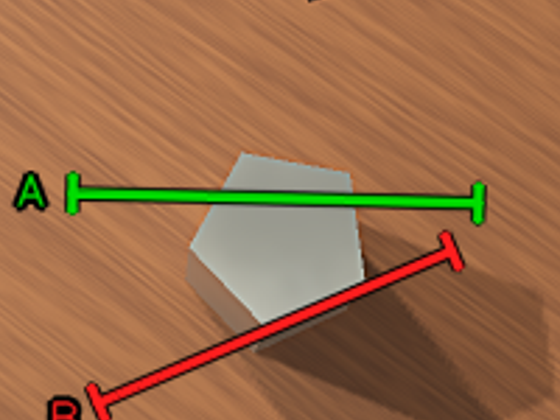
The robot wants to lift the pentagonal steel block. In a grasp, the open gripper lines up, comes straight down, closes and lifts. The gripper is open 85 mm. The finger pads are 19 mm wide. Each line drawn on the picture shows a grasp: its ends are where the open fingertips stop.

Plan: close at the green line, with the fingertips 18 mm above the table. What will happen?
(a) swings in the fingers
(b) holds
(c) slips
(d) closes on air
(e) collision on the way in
b
